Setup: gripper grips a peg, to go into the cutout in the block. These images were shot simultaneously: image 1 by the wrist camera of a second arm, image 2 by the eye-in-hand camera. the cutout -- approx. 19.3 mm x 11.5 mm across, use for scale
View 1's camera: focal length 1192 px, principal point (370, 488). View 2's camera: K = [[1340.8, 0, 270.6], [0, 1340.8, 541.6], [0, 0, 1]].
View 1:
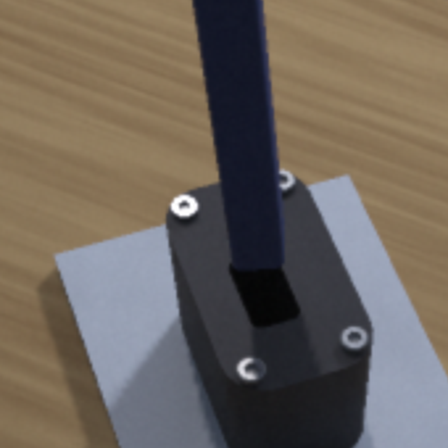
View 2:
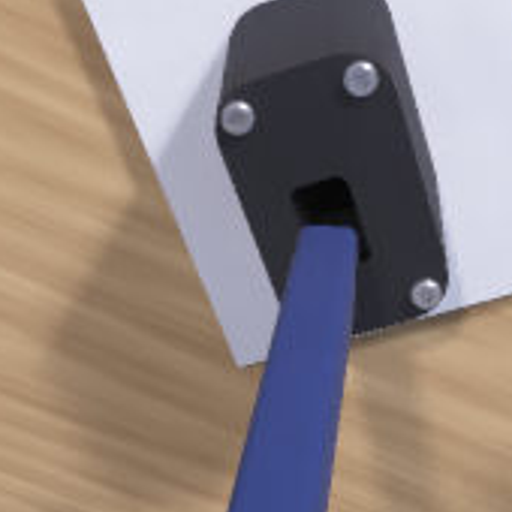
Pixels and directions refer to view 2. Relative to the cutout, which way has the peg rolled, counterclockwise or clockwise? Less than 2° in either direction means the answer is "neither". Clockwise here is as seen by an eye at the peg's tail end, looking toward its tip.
clockwise
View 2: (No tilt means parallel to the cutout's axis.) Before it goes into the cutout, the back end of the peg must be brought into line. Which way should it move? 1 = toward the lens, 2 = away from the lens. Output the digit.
2
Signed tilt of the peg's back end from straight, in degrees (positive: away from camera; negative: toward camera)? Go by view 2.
-9°
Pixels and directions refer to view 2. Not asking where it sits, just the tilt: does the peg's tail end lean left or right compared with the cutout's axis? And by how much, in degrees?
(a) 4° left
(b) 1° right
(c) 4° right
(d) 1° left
a
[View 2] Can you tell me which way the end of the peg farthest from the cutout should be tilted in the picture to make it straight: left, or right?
Right
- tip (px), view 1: (258, 237)
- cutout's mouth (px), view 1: (264, 289)
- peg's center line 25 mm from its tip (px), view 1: (246, 139)
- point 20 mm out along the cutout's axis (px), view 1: (261, 232)
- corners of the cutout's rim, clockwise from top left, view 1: (225, 262), (273, 249), (303, 316), (253, 331)
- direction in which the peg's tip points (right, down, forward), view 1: [0.02, 0.57, 0.82]
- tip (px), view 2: (326, 275)
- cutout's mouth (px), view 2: (331, 226)
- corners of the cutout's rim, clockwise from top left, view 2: (287, 190), (345, 173), (373, 260), (318, 276)
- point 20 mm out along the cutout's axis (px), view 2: (330, 278)
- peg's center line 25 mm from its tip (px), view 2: (316, 328)
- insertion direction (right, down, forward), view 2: [0.04, -0.65, 0.76]
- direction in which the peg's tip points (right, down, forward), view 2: [0.10, -0.52, 0.85]
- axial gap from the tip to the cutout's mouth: 19 mm
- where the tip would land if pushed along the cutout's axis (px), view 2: (327, 227)
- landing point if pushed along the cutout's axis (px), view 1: (260, 290)
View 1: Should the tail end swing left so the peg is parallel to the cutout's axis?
no
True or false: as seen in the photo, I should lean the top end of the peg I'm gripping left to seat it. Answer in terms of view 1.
False
